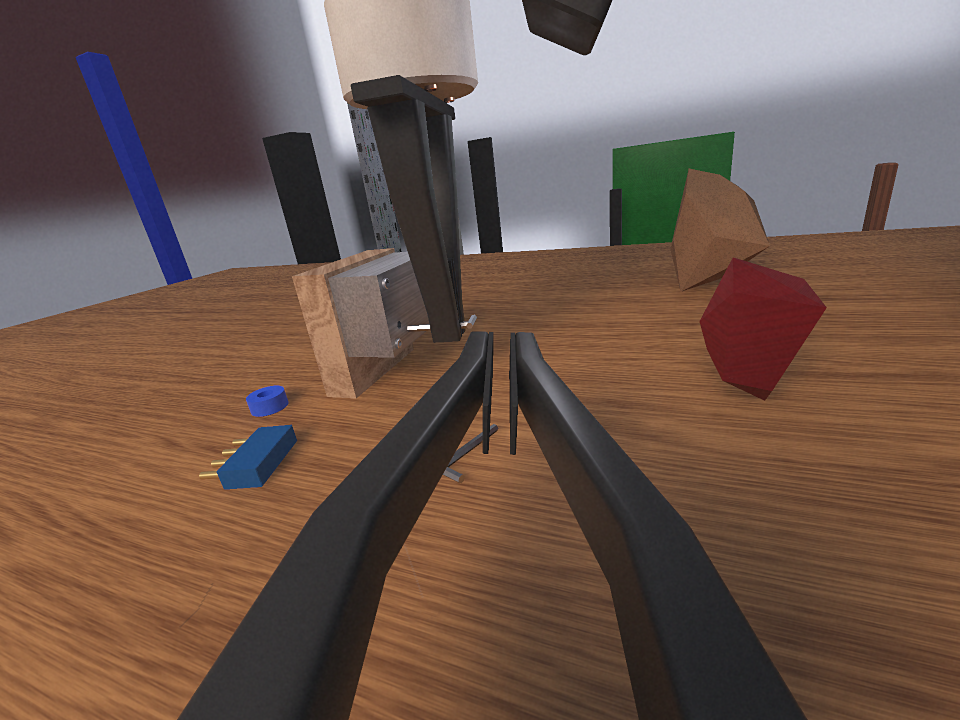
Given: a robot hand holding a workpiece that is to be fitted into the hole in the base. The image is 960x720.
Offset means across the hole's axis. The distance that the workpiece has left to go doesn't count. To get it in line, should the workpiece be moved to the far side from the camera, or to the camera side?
To the camera side, 8 mm.
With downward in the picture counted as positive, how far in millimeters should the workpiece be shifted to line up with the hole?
-2 mm
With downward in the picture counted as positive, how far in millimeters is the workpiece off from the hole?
+2 mm
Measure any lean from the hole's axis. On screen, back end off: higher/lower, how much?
Higher, 3°
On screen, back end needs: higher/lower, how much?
Lower, 3°
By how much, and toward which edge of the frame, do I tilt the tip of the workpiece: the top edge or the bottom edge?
3° toward the top edge
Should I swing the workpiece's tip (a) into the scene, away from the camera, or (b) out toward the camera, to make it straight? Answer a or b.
a
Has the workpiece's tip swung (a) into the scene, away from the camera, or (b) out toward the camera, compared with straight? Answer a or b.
b
